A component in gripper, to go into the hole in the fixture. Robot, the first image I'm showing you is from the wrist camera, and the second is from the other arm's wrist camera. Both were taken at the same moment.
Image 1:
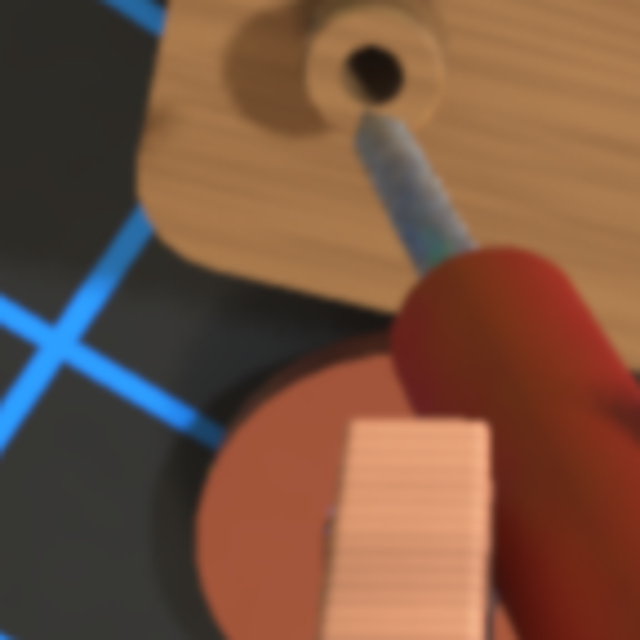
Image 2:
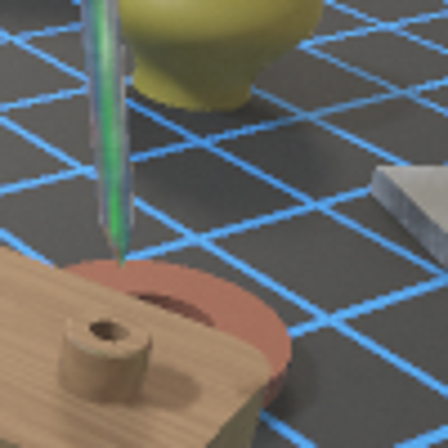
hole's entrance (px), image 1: [372, 75]
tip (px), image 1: [365, 113]
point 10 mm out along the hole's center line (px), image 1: [360, 129]
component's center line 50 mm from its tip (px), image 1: [581, 505]
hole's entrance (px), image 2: [109, 331]
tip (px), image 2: [121, 266]
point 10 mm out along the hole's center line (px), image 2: [127, 246]
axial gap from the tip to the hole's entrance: 7.7 mm
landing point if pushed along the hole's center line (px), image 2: [107, 331]
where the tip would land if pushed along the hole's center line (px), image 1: [374, 72]
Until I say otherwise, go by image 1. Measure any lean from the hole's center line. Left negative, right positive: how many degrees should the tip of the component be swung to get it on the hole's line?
15°
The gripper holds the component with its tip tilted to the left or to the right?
The tip is tilted to the left.
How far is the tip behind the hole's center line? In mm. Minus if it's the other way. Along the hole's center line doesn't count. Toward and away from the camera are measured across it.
-0.2
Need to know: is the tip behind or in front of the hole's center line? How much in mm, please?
in front, 0.2 mm
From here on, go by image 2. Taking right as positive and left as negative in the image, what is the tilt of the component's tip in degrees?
15°
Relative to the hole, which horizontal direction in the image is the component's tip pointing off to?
Right
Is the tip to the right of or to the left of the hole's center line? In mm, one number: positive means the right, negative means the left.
-0.2
